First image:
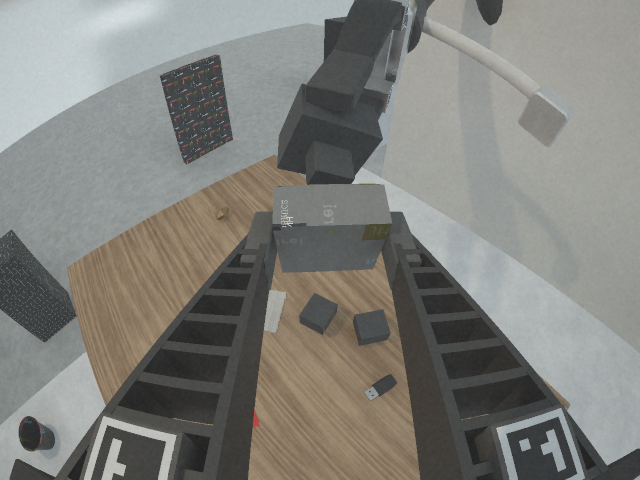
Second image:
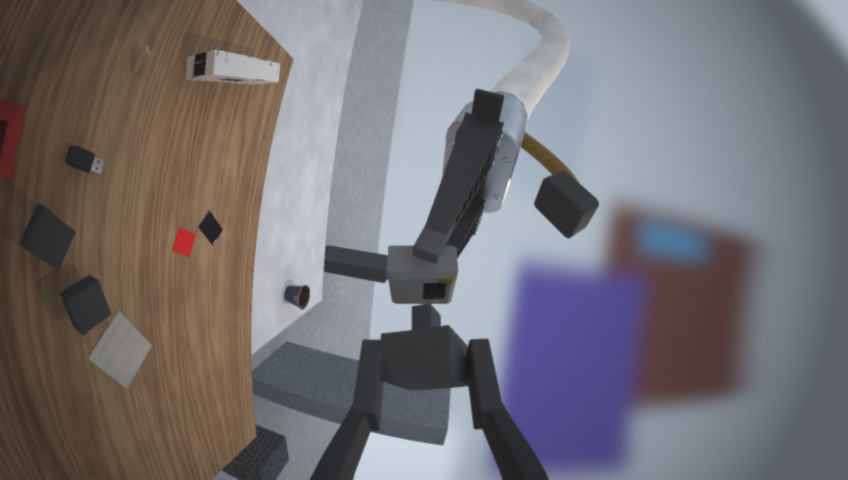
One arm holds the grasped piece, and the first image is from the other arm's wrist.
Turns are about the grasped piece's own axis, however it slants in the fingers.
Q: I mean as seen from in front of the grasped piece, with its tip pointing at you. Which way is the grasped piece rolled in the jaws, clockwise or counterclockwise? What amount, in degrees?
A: Clockwise, 22°
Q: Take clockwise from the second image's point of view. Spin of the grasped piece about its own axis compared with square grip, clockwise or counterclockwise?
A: Counterclockwise
